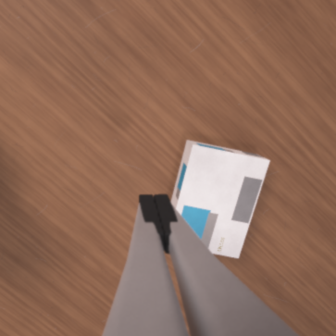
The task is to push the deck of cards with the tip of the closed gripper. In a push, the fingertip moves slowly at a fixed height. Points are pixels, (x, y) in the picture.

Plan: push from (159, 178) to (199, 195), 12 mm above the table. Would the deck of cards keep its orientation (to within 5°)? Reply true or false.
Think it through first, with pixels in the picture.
In the picture, it goes mostly right.
The center of mass is at (212, 198).
The push's line passes through the center of mass.
Pushing right, through the center of mass, slides it with almost no turn.
Answer: true
